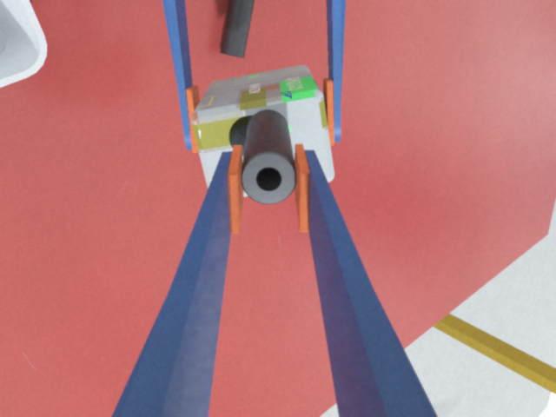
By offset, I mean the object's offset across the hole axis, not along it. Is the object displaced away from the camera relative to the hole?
No

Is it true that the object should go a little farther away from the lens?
Yes

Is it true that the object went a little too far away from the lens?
No

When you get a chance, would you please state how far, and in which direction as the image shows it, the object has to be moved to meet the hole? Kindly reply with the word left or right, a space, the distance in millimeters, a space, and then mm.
left 6.1 mm

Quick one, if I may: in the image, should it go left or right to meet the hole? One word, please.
left

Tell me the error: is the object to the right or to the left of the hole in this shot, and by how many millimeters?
To the right, 6.1 millimeters
